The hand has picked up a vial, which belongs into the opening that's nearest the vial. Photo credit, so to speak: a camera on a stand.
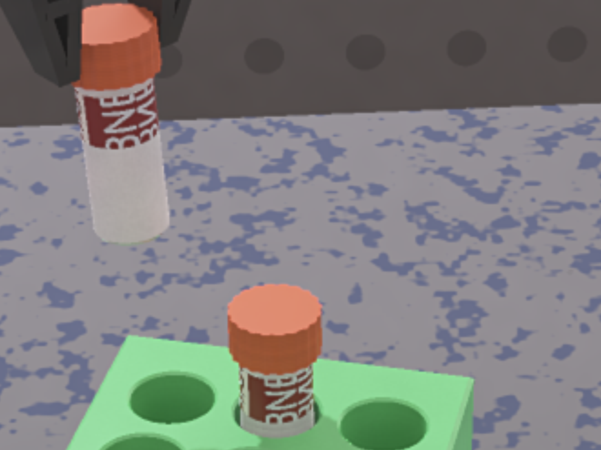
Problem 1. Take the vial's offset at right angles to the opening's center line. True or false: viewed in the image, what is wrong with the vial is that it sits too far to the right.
False
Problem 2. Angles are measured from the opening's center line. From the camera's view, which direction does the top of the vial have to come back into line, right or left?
Right
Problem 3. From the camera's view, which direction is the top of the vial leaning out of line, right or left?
Left
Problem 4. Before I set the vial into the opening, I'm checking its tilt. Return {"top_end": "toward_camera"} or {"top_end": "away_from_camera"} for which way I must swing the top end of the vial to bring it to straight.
{"top_end": "toward_camera"}
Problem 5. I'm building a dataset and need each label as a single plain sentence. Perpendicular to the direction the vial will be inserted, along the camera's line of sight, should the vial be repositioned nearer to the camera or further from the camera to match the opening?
It should be repositioned nearer to the camera.
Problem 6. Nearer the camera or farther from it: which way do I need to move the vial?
Nearer the camera.
